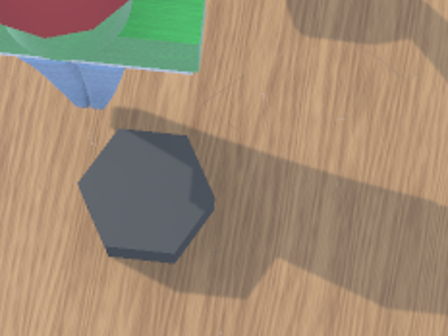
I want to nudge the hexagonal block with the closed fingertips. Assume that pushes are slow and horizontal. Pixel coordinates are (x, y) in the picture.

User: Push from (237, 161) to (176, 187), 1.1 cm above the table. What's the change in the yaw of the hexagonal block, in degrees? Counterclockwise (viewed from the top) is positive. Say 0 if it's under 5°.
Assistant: 0
